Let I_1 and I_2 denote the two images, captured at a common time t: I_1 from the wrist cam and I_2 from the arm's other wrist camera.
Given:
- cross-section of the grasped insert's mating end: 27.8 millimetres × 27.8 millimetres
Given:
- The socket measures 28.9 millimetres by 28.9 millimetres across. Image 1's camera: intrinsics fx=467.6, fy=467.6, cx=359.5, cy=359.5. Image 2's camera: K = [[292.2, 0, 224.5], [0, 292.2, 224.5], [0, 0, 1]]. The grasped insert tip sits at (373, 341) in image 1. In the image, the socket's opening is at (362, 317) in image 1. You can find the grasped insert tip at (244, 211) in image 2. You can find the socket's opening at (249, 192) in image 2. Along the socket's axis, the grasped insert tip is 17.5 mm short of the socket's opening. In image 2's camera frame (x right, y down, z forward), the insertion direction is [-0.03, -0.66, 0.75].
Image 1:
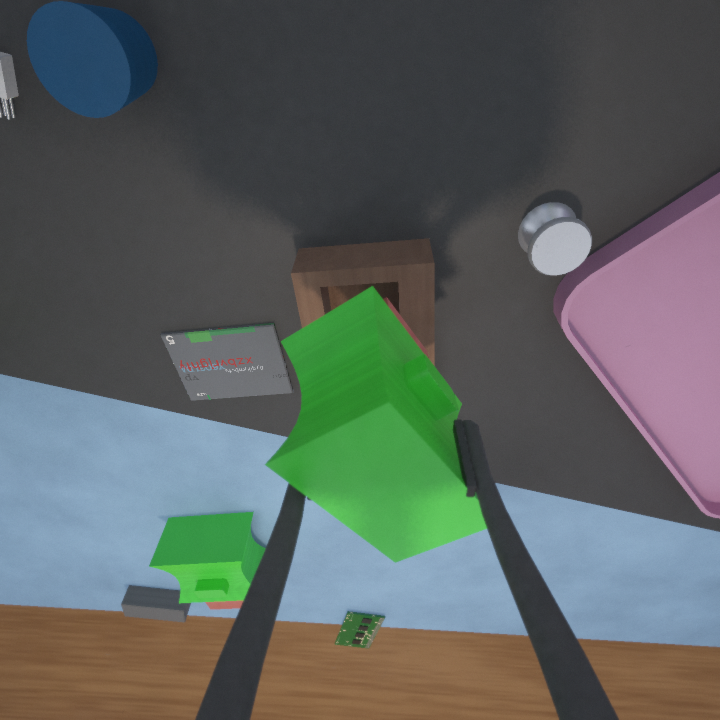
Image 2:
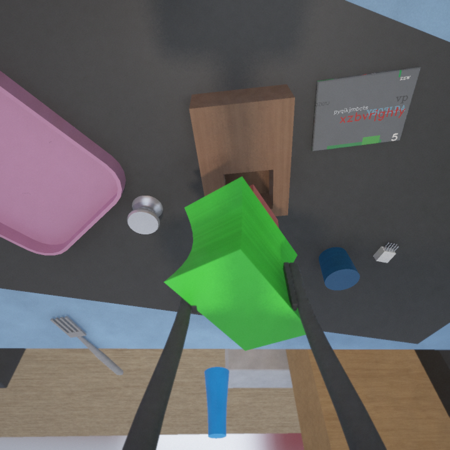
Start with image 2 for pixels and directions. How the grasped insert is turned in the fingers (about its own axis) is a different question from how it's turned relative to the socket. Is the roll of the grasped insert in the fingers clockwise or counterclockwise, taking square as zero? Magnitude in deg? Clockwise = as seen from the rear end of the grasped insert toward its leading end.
31° counterclockwise
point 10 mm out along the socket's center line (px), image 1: (361, 332)

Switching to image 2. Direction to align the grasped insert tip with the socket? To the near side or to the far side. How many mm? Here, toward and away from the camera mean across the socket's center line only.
0 mm

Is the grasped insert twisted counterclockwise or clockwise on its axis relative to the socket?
counterclockwise

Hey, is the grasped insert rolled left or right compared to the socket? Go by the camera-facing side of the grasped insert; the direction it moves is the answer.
left
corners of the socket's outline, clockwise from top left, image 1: (320, 287), (398, 281), (401, 345), (330, 349)

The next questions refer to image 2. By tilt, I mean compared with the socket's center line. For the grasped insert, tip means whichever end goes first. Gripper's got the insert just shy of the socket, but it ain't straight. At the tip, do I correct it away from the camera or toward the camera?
Toward

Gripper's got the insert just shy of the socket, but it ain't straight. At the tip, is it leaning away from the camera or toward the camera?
Away
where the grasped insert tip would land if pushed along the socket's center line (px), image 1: (374, 315)

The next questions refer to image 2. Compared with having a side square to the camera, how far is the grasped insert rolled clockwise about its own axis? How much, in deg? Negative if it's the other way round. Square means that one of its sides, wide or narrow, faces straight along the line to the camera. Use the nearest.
-32

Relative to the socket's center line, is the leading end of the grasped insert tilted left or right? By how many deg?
4° right
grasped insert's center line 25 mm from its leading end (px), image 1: (379, 389)
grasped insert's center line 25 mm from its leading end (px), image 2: (243, 242)
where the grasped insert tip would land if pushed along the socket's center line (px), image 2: (242, 193)
